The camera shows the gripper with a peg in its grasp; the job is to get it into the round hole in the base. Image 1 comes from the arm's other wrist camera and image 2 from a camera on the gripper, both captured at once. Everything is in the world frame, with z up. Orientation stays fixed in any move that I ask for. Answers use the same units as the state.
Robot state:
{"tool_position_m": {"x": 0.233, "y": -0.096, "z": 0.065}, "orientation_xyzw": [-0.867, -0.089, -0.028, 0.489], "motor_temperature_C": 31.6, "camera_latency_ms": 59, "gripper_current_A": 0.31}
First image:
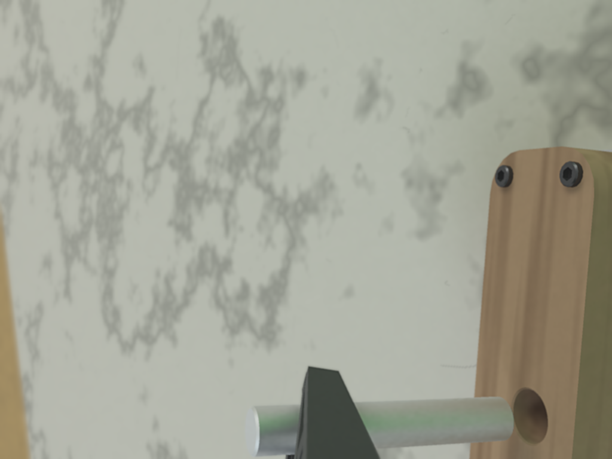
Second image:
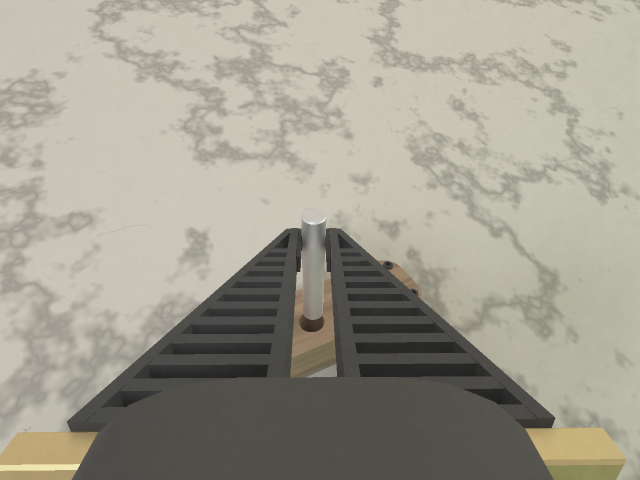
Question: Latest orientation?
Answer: [-0.867, -0.089, -0.028, 0.489]
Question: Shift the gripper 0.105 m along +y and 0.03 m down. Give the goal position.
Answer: {"x": 0.233, "y": 0.009, "z": 0.035}
